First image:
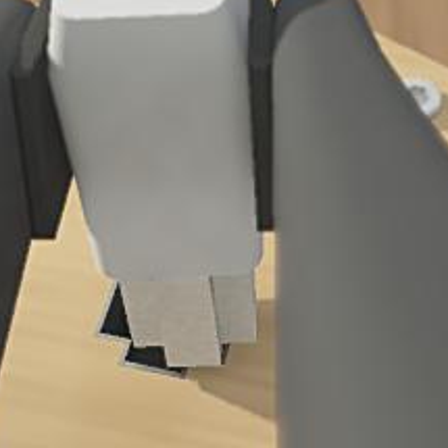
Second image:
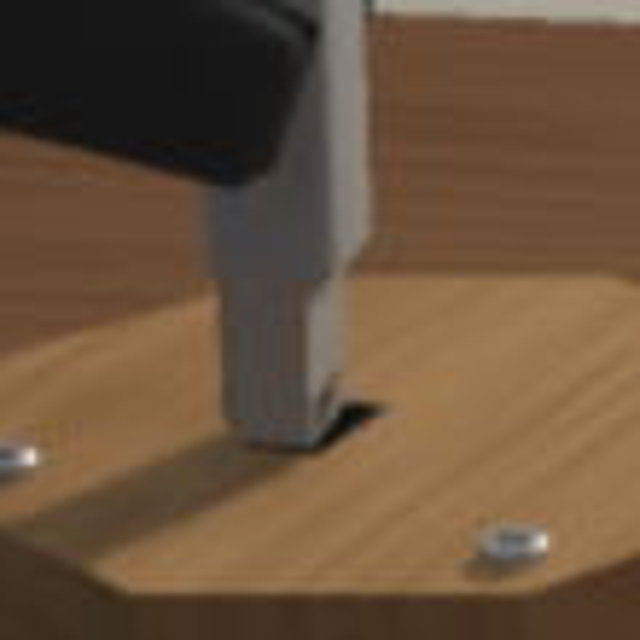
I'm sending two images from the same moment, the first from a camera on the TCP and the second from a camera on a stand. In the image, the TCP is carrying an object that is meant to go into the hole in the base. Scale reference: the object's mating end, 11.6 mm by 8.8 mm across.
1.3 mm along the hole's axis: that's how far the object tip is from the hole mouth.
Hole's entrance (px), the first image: (170,312)
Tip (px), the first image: (196,314)
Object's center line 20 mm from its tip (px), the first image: (176,188)
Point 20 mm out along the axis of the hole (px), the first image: (148,195)
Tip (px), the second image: (293,422)
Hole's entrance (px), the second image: (314,425)
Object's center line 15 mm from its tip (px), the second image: (287,257)
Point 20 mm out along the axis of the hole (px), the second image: (297,205)
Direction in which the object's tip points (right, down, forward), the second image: [-0.04, 0.88, 0.47]
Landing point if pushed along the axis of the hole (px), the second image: (294,436)
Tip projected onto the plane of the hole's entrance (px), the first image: (197,321)
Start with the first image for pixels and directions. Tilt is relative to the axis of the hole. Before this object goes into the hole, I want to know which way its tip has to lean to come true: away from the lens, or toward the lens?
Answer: Away from the lens
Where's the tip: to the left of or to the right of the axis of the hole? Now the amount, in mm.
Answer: 2.4 mm right
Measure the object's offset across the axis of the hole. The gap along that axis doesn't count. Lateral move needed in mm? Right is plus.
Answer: -2.4 mm
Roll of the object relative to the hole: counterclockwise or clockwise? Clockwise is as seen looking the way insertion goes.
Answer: Counterclockwise
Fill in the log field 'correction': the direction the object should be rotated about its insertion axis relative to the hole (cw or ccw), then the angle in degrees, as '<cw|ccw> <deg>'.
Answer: cw 15
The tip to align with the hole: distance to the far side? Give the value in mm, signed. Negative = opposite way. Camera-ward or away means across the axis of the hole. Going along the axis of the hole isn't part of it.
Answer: 1.6
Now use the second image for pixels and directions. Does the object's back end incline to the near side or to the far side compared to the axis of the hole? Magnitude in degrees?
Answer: 0°
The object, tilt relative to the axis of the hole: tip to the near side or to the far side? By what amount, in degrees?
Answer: 0°
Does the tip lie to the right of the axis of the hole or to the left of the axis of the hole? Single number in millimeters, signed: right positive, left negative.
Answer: -1.8
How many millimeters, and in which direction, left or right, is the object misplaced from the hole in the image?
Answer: 1.8 mm, left
